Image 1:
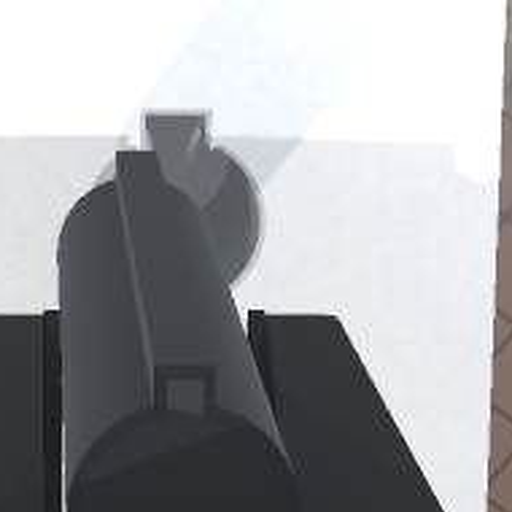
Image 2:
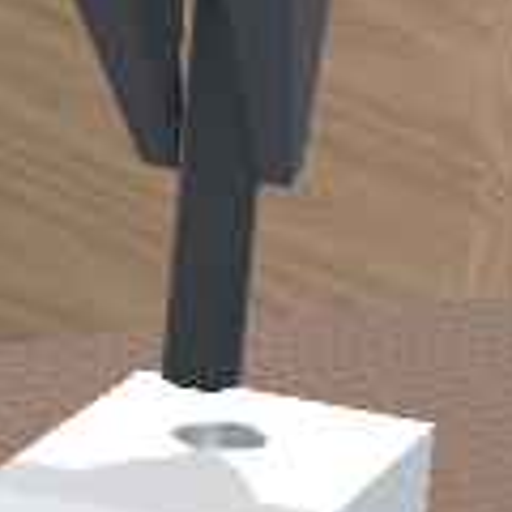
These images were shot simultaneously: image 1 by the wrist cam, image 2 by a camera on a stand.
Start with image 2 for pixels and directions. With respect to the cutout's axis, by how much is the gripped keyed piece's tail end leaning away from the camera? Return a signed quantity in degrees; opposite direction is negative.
1

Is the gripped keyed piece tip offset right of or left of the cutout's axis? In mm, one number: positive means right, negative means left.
-3.2

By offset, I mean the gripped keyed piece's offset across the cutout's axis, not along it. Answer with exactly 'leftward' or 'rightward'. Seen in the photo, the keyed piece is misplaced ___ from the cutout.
leftward
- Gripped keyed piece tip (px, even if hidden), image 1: (134, 251)
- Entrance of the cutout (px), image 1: (175, 223)
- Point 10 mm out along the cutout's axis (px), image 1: (182, 252)
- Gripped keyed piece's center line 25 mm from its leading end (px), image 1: (150, 334)
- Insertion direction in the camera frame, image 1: [0.00, -0.21, 0.98]
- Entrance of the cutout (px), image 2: (220, 435)
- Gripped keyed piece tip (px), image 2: (200, 381)
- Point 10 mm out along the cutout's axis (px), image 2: (226, 364)
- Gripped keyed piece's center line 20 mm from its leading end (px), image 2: (213, 236)
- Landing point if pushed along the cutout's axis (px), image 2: (196, 432)
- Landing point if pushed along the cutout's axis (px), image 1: (131, 230)
